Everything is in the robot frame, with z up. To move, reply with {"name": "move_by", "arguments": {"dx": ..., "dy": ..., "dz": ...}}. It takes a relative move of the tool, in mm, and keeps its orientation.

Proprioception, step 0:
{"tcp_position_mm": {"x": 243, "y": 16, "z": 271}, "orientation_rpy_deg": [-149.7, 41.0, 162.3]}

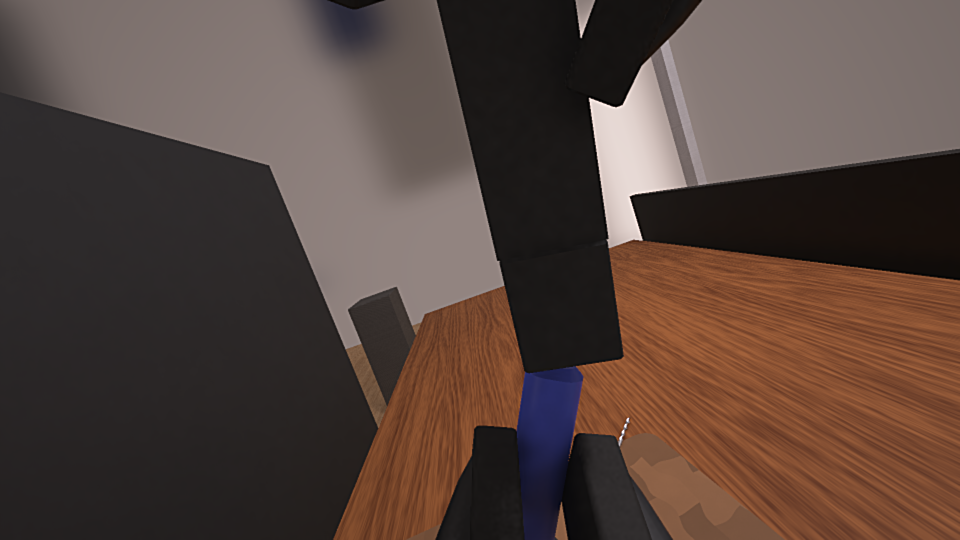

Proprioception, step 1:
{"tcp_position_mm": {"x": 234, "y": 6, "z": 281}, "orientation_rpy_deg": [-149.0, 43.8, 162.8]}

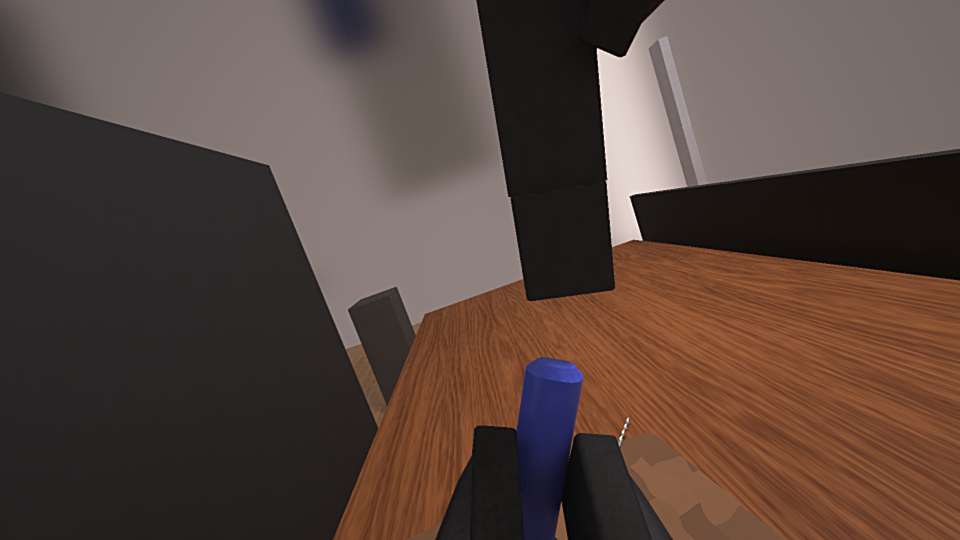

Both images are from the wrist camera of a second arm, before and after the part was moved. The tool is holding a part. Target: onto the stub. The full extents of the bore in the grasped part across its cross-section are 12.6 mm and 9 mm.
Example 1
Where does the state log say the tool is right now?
{"x": 234, "y": 6, "z": 281}

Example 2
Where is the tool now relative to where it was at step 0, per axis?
{"x": -9, "y": -10, "z": 10}
